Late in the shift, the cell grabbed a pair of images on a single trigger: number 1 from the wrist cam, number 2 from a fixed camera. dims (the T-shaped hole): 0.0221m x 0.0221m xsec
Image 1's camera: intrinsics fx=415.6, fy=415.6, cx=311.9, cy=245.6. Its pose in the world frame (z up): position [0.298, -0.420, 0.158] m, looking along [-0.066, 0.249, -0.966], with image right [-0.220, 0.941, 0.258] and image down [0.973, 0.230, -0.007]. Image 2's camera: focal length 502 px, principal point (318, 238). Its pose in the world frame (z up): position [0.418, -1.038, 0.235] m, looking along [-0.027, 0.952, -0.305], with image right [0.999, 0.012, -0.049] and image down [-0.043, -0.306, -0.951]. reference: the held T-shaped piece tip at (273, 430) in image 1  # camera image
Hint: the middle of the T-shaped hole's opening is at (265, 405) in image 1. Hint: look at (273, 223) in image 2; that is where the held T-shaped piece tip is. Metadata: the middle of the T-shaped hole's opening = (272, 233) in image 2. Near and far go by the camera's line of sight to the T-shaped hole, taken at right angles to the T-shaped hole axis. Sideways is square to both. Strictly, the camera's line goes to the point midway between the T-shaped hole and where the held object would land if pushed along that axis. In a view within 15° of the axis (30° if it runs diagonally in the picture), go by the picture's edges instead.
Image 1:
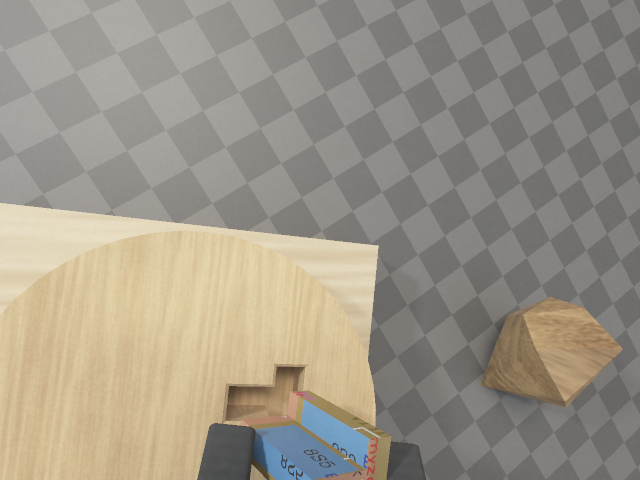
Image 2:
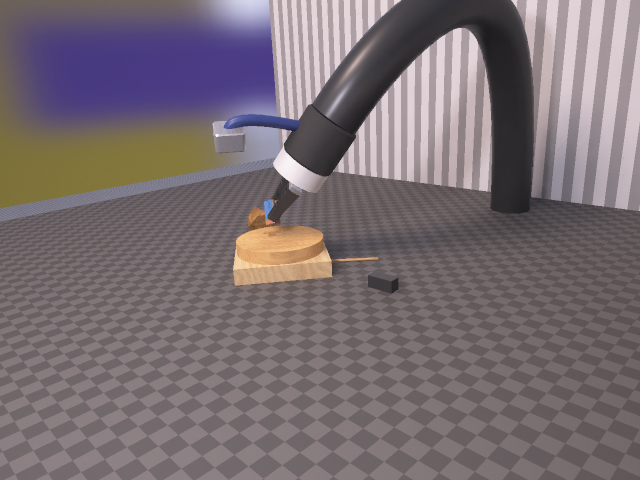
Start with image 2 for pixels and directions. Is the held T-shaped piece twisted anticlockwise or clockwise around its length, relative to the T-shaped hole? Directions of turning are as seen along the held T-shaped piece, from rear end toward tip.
clockwise

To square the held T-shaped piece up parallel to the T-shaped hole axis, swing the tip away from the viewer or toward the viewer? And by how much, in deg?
away, 19°

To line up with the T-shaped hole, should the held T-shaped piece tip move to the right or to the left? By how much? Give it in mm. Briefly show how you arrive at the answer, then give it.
Tip at (273, 223), T-shaped hole at (272, 233)
Gap along the axis ≈ 13.8 mm
Pushed straight in, it lands at (273, 233)
Its miss has a component of 1.1 px to the right
Scale that way ≈ 0.74 px/mm
Offset = 1.1 / 0.74 = 1.5 mm
Answer: left, 1.5 mm
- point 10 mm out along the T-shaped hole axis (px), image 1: (271, 418)
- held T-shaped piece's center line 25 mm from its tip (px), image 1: (331, 475)
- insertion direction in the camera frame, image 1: [-0.26, 0.01, 0.97]
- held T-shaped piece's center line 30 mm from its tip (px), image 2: (271, 201)
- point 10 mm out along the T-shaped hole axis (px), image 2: (272, 226)
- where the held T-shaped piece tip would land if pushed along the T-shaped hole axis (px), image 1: (265, 410)
